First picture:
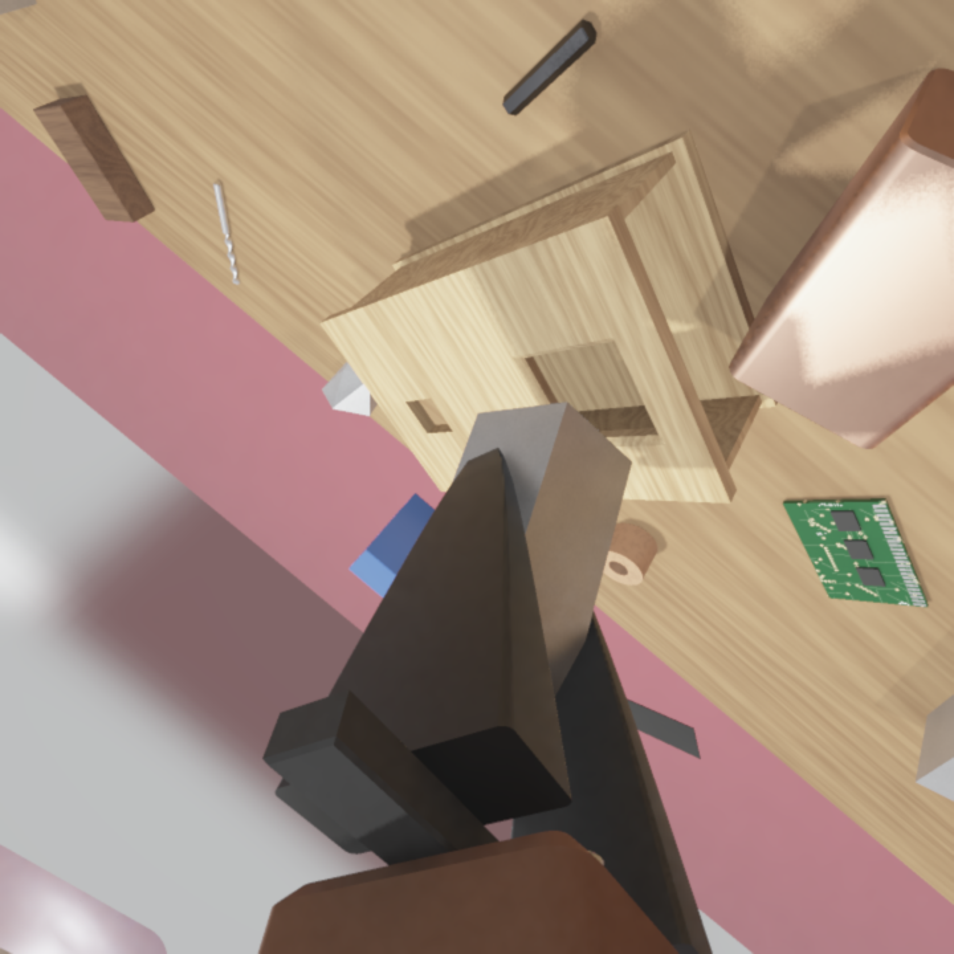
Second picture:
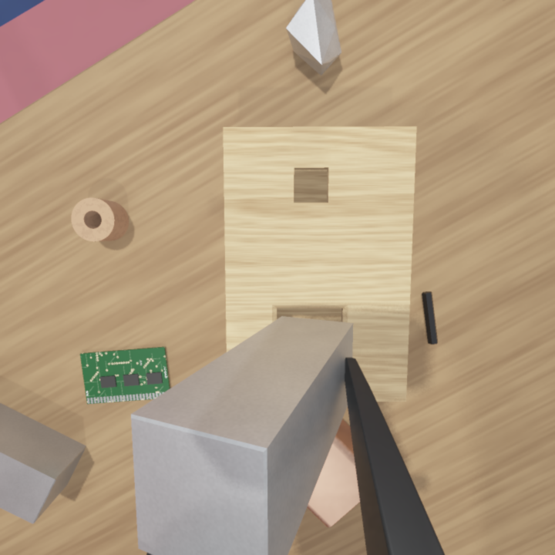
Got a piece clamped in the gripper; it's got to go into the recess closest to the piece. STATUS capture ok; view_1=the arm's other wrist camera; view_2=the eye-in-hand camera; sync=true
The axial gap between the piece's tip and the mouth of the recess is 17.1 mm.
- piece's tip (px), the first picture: (554, 435)
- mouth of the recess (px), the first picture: (586, 399)
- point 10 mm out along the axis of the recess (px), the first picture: (569, 422)
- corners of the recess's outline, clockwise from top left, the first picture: (520, 362), (611, 345), (655, 439), (566, 443)
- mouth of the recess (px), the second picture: (309, 341)
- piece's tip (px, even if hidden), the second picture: (316, 354)
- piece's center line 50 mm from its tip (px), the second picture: (267, 415)
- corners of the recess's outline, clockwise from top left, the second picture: (276, 309), (343, 309), (342, 373), (276, 373)
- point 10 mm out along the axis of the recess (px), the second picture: (311, 348)
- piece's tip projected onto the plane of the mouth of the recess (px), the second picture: (312, 341)
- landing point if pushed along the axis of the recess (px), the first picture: (584, 395)

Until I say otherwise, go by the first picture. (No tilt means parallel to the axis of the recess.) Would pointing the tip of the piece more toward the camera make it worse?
Yes

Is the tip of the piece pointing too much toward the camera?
Yes

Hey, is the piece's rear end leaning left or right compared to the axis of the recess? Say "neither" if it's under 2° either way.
right

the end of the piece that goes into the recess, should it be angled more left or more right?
right

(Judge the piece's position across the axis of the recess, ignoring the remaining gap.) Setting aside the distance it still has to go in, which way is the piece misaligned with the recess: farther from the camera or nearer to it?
Nearer

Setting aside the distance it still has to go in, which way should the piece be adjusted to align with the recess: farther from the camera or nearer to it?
Farther
